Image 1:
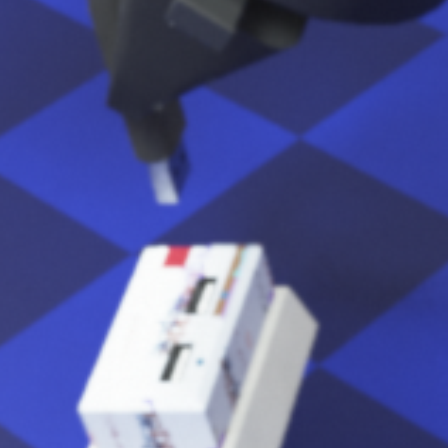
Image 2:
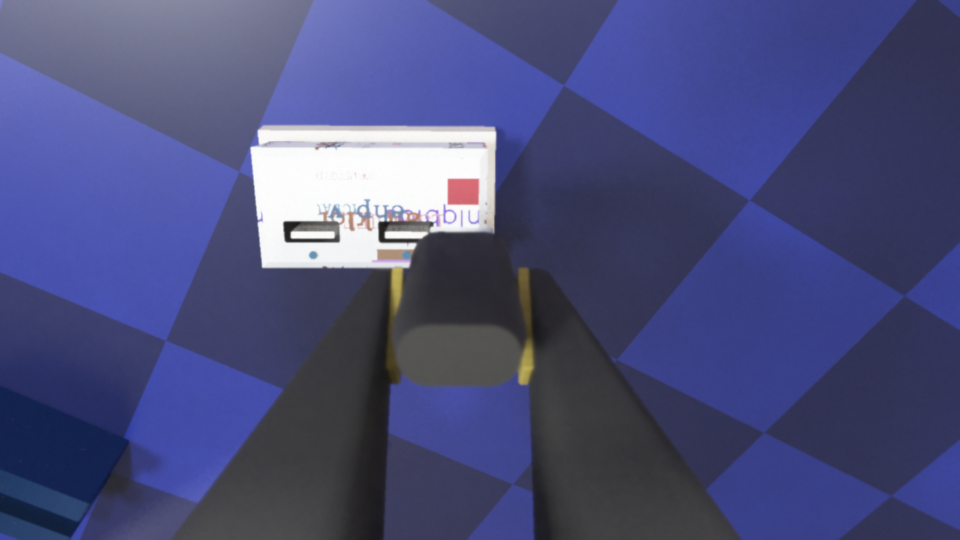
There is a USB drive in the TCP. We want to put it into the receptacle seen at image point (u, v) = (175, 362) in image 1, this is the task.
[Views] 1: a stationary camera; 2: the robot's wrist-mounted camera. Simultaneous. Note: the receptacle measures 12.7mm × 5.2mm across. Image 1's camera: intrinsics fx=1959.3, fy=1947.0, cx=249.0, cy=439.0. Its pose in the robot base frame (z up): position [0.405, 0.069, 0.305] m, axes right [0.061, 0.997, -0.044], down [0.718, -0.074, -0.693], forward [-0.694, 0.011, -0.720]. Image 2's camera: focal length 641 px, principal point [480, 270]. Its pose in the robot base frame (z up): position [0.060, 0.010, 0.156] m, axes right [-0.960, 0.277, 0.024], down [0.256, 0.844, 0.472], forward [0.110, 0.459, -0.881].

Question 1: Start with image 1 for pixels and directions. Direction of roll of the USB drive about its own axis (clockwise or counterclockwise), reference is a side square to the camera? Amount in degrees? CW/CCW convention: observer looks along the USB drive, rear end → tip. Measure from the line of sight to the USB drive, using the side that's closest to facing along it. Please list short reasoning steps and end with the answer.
Across its tip, its midline runs from [165, 186] to [185, 185]
Square to the camera, that would run from [165, 188] to [185, 182]
So it's rolled about 26° clockwise
Final answer: clockwise, 26°
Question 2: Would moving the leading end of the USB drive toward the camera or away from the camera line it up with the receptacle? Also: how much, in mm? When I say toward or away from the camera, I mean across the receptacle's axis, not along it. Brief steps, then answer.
Image 1: tip at [175, 185], receptacle at [175, 362]
Image 2: tip at [461, 238], receptacle at [311, 231]
Let g be the gap along the axis, d the offset away from image 1's camera, and s the offset to the right in image 1
s ≈ 11.7 mm
In image 1 it looks 35.9 mm out along the axis: 0.77 g + 0.63 d - 0.01 s = 35.9
In image 2 it looks -18.2 mm out along the axis: 0.33 g - 0.89 d + 0.32 s = -18.2
Solving: g = 20.4 mm, d = 32.2 mm
Final answer: toward, 32.2 mm
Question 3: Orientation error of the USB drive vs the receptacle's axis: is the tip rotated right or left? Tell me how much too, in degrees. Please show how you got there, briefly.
Tip at [175, 185]
30 mm back along its center line: [139, 69]
If it were straight, that would be at [138, 69]
The difference has a component of 1.0 px right
At about 4.93 px/mm, that's 1.0 / 4.93 = 0.2 mm
Its rear end leans asin(0.2 / 30) = 0° that way
Final answer: 0°
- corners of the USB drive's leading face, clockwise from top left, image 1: [173, 168], [192, 168], [178, 203], [158, 203]
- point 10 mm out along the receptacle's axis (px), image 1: [163, 327]
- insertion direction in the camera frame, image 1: [0.23, 0.71, 0.67]
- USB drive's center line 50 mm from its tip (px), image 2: [459, 345]
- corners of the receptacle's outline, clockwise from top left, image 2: [282, 220], [339, 220], [340, 243], [284, 243]
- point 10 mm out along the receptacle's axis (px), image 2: [301, 243]
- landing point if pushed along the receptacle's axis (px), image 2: [461, 215]
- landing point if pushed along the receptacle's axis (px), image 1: [198, 258]
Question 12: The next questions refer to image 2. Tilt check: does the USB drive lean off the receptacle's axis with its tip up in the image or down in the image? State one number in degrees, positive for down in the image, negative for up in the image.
-1
